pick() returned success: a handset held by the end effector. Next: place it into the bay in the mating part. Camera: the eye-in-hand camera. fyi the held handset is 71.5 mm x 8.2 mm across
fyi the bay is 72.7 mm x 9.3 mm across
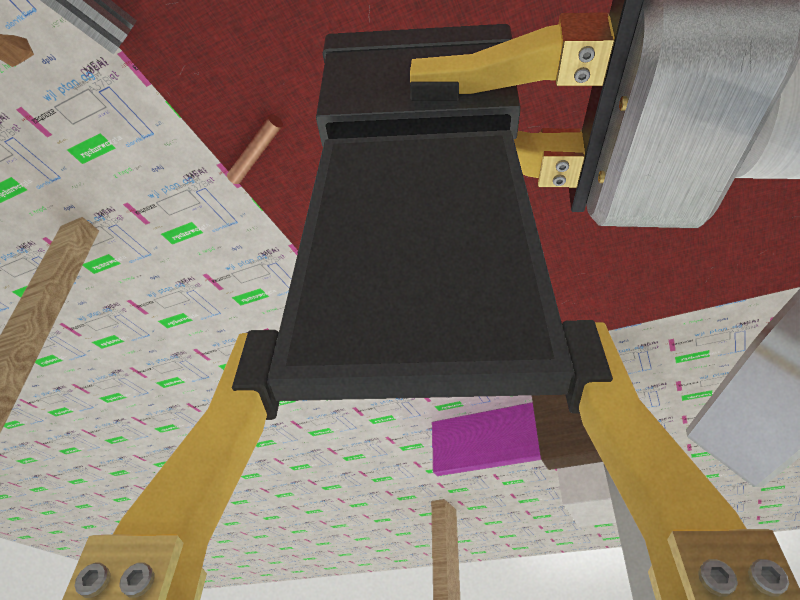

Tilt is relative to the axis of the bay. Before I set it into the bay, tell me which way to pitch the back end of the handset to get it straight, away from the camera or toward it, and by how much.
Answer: Away from the camera by 11°
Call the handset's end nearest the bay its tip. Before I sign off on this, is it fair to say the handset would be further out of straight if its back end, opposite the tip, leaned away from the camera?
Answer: No
